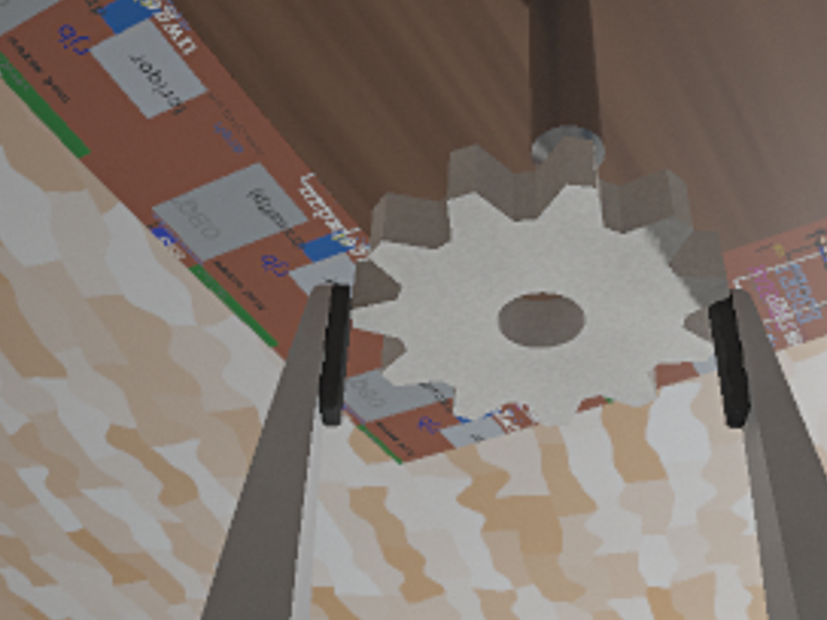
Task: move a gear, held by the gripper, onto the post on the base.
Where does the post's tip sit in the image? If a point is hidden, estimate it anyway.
(568, 163)

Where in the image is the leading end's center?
(539, 273)

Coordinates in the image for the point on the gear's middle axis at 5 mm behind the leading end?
(540, 305)

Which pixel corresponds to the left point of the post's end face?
(546, 164)

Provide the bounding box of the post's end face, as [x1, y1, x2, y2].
[546, 147, 590, 179]

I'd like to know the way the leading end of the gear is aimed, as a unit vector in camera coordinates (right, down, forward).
[-0.08, -0.72, 0.69]

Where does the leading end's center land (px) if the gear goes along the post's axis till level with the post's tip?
(536, 163)

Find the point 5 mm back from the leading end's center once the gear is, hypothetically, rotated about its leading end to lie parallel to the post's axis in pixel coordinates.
(540, 305)

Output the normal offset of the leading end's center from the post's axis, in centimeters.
0.43 cm
